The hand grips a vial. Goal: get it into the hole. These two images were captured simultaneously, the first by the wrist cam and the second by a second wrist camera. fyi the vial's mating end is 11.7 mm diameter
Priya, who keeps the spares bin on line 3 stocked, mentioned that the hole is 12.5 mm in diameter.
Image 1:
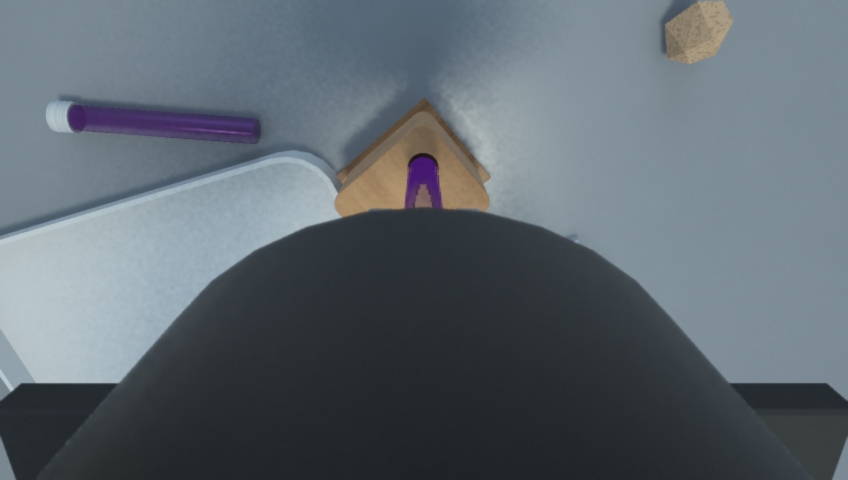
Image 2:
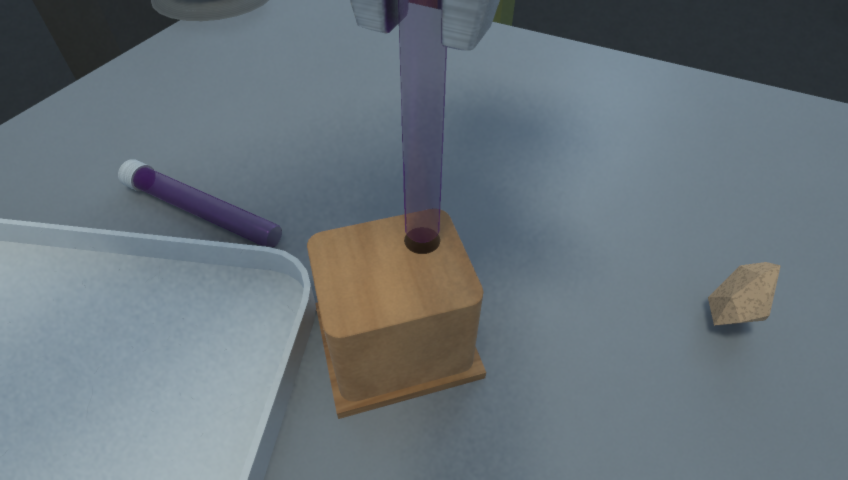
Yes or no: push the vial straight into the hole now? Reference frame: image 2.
Yes. It's lined up and straight, so push it straight in.
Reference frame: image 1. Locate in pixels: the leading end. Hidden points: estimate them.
[423, 171]
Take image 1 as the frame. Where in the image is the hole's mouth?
[423, 168]
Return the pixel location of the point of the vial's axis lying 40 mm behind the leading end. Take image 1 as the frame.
[423, 200]
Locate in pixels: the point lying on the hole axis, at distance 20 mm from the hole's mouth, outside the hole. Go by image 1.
[423, 181]
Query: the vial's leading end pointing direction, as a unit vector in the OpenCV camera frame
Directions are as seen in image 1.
[0.00, -0.35, 0.94]
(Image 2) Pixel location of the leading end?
[422, 230]
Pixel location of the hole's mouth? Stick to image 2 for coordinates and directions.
[422, 240]
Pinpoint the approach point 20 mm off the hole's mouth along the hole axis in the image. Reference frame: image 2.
[422, 198]
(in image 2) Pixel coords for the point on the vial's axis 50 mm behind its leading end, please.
[422, 103]
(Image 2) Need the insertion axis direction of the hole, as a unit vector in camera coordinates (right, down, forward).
[0.00, 0.66, 0.75]
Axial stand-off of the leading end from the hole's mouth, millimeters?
4.9 mm
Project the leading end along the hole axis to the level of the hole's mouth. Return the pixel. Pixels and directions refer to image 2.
[422, 240]
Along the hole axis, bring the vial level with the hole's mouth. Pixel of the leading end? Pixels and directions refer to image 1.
[423, 168]
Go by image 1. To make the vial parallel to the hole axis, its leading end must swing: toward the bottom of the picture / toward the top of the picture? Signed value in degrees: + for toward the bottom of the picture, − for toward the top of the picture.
0
